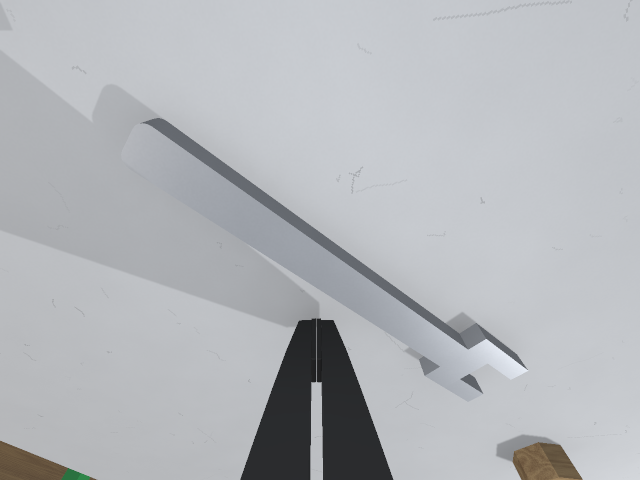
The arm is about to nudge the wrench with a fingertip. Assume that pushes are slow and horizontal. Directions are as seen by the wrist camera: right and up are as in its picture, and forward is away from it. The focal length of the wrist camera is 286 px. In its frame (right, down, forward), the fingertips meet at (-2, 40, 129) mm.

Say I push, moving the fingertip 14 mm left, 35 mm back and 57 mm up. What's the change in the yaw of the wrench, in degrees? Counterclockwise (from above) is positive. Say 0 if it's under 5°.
-15

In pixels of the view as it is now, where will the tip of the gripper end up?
(272, 190)

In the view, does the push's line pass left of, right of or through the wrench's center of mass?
Left of it

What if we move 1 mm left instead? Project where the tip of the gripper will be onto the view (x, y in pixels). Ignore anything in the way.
(314, 329)

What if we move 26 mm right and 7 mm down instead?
(374, 344)
